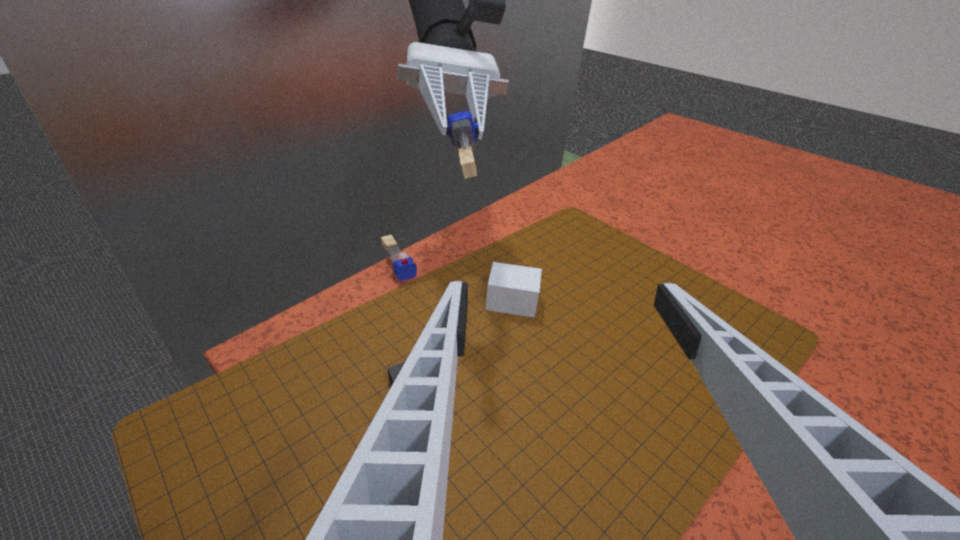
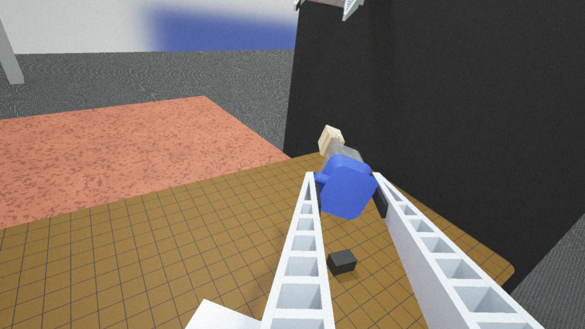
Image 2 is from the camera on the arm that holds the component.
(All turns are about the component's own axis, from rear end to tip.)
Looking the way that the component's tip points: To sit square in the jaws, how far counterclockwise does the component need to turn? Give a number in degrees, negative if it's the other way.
22
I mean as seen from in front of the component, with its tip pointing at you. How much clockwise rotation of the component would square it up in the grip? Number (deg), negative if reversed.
22
